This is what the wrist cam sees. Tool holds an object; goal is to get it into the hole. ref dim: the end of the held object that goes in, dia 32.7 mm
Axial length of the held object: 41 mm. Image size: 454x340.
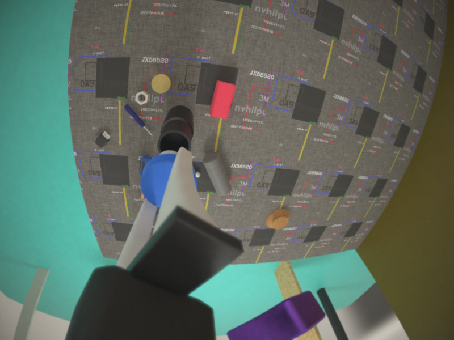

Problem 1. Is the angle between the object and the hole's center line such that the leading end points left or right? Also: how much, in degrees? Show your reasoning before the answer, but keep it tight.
Leading end at (169, 162)
20 mm back along its center line: (169, 173)
If it were straight, that would be at (167, 173)
The difference has a component of 1.5 px right
At about 1.14 px/mm, that's 1.5 / 1.14 = 1.3 mm
Its rear end leans asin(1.3 / 20) = 4° that way, so its leading end points left
Answer: left, 4°
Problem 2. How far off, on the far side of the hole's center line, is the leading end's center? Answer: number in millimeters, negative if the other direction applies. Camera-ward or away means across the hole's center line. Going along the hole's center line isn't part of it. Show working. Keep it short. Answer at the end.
Leading end at (169, 162), hole at (174, 146)
Gap along the axis ≈ 41.8 mm
Pushed straight in, it lands at (173, 145)
Its miss has a component of 0.6 px towards the camera
Scale that way ≈ 0.81 px/mm
Offset = 0.6 / 0.81 = 0.7 mm
Answer: -0.7
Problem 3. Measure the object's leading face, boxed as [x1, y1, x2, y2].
[156, 150, 183, 174]
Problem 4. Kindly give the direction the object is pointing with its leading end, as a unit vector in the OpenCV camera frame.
[-0.22, -0.51, 0.83]
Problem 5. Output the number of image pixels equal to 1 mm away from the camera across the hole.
0.8
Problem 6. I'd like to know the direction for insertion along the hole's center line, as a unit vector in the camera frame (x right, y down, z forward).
[-0.16, -0.51, 0.85]
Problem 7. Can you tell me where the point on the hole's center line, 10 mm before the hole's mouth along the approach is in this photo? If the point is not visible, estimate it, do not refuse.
(173, 149)
